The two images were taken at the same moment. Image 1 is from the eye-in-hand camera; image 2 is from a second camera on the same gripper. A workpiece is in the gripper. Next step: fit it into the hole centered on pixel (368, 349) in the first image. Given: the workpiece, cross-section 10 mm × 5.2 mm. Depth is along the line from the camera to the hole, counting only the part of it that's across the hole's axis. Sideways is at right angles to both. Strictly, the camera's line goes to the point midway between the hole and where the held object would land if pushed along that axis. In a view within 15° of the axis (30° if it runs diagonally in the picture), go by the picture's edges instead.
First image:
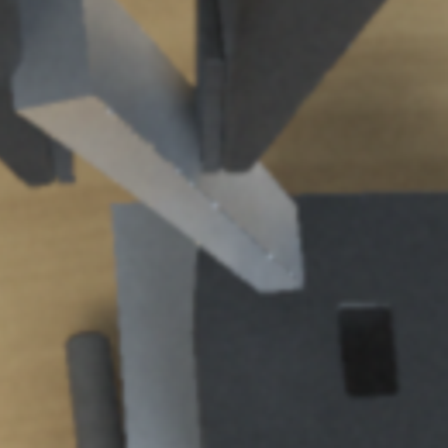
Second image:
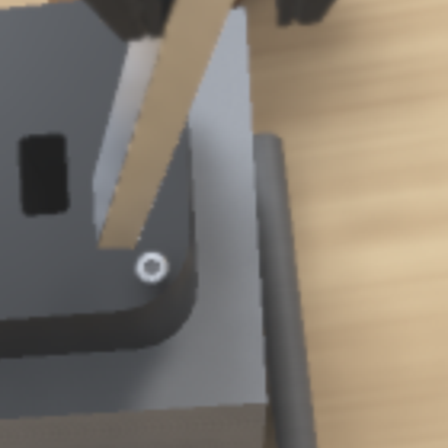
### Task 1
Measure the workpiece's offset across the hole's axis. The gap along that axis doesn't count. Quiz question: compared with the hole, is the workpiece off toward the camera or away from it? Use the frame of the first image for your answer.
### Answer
Away from it
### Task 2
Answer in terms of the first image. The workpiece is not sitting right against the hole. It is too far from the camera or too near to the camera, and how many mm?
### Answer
Too far from the camera, by 4.5 mm.
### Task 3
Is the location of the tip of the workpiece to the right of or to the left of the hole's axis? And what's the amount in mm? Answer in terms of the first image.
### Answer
left, 14.2 mm
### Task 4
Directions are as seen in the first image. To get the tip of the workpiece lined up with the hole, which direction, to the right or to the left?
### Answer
right
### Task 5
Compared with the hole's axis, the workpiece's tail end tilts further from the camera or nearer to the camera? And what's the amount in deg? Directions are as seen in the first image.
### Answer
nearer, 12.9°
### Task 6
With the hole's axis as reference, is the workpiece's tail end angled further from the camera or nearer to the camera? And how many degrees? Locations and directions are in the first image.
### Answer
nearer, 12.9°
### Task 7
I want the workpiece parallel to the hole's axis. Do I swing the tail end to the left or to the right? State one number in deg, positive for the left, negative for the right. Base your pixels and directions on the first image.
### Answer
-12.0
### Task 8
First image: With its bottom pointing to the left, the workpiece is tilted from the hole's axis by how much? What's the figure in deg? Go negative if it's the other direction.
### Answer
-12.0
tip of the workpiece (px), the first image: (277, 248)
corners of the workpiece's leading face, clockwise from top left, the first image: (251, 209), (295, 204), (304, 287), (259, 292)
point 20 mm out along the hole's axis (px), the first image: (394, 302)
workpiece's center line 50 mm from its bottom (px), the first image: (151, 127)
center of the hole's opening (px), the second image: (43, 174)
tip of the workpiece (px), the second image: (114, 212)
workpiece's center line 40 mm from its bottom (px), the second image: (177, 23)
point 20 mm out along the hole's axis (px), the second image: (13, 114)
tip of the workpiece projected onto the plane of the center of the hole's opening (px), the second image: (123, 237)
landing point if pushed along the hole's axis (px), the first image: (271, 275)
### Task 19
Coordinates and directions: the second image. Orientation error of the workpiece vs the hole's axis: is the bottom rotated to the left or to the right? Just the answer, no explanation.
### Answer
left
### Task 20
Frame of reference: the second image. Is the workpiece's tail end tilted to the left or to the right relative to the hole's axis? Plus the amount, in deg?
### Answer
right, 17.5°
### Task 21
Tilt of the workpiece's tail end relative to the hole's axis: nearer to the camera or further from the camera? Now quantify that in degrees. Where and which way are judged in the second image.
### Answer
further, 0.4°
